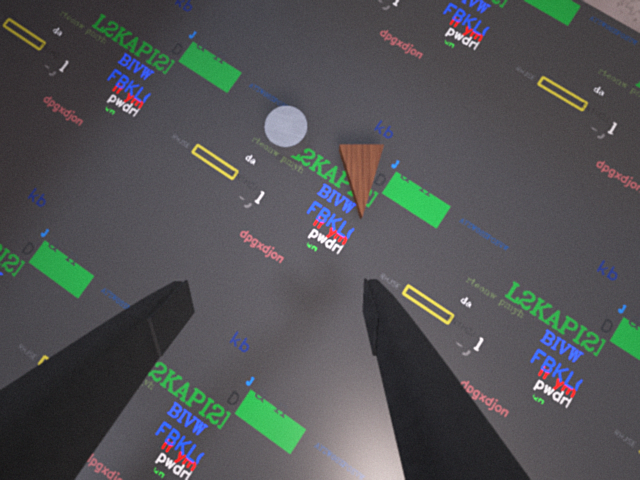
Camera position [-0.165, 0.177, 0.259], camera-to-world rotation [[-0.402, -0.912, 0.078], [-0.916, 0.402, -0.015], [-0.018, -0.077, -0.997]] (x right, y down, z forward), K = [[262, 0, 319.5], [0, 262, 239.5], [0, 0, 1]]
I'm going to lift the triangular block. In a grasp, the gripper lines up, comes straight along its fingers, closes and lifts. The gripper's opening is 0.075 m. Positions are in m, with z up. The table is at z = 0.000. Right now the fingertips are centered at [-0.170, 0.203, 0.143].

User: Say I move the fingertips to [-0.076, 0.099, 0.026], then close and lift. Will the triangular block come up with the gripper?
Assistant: No.

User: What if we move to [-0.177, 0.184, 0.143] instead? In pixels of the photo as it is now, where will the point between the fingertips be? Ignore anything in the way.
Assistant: [323, 292]

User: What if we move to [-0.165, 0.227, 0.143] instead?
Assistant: [221, 307]

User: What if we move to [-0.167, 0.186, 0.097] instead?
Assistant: [313, 270]

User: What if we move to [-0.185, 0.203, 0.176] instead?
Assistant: [276, 355]
